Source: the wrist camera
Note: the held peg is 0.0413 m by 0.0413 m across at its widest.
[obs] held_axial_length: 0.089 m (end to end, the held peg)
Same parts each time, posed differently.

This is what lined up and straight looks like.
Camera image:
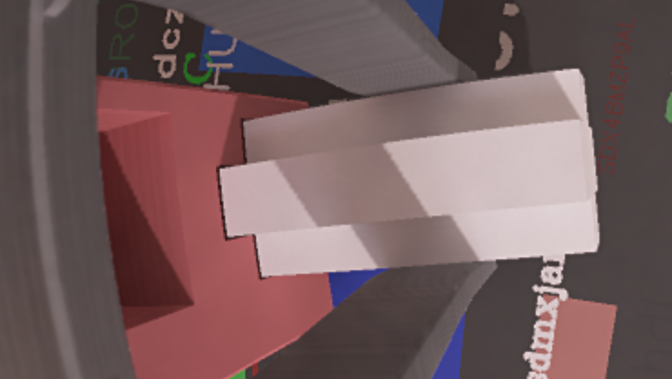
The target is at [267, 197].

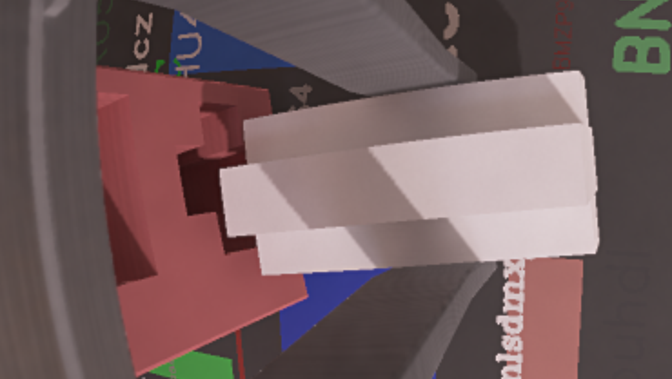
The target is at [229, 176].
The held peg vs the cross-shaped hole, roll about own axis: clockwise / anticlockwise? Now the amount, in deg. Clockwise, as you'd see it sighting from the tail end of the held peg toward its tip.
anticlockwise, 1°
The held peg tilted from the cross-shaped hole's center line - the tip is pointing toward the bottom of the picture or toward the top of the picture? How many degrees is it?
up, 6°
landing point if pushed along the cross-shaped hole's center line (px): [233, 204]

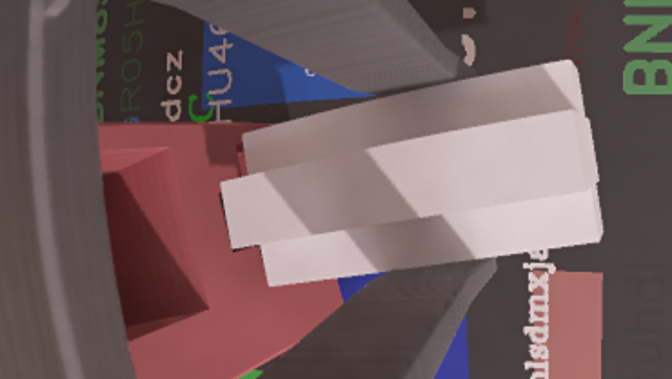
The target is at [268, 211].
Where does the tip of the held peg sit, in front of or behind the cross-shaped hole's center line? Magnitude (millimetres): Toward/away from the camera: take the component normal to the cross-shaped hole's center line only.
in front, 15.6 mm
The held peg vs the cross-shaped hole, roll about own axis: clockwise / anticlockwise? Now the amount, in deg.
0°
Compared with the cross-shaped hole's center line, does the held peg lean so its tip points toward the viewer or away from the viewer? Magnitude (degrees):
toward, 2°
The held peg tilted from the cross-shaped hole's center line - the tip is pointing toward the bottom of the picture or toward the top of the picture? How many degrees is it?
up, 4°
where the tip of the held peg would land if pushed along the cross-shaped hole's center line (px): [237, 217]

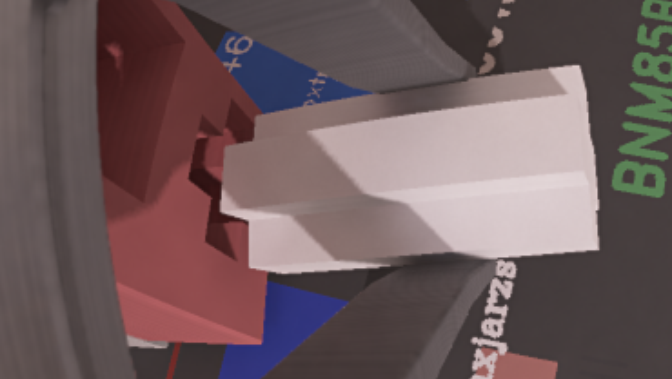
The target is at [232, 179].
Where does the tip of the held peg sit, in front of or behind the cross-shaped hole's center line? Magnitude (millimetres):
in front, 1.5 mm
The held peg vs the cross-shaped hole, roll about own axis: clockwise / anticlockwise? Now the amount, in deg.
anticlockwise, 10°
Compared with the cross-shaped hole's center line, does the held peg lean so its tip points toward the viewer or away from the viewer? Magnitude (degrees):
away, 8°
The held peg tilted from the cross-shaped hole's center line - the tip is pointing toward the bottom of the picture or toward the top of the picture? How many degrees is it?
down, 3°
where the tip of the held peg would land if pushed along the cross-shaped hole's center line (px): [231, 198]

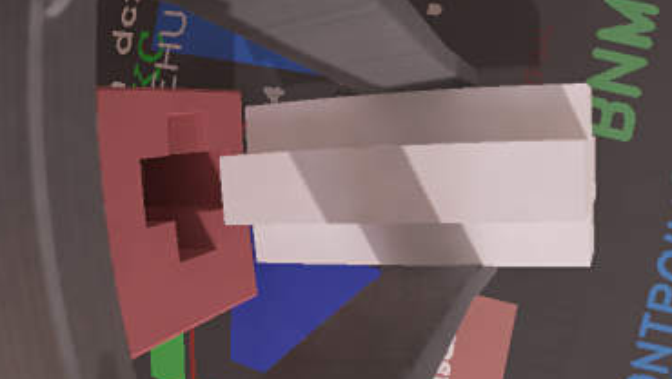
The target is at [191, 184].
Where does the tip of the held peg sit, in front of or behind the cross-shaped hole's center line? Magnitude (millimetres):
in front, 0.4 mm
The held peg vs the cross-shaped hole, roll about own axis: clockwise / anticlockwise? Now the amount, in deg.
0°
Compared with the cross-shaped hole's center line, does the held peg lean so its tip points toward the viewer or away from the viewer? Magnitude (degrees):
0°
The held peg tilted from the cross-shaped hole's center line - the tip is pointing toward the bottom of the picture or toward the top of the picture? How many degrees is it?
0°
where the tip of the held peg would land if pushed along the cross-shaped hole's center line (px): [190, 185]

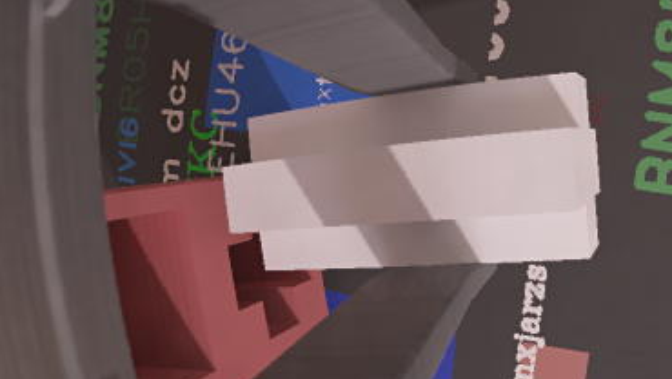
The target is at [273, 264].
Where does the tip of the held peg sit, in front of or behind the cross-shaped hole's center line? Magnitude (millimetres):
in front, 14.2 mm
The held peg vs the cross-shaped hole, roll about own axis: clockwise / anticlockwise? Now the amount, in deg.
anticlockwise, 1°
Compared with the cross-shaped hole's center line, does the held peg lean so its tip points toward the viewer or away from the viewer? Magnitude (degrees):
away, 3°
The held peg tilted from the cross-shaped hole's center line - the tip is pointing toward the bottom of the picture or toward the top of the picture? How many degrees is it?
up, 1°
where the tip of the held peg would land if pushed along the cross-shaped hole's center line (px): [240, 196]

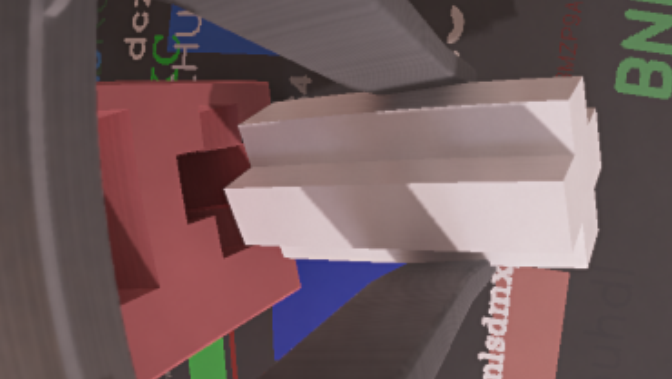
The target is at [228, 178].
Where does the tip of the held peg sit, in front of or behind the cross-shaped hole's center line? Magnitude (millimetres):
behind, 4.2 mm
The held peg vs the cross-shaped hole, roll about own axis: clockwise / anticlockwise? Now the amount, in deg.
anticlockwise, 19°
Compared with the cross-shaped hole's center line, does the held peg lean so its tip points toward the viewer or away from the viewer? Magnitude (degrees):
away, 7°
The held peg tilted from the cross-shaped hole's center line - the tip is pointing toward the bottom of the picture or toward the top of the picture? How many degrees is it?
up, 4°
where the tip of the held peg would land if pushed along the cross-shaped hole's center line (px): [238, 186]
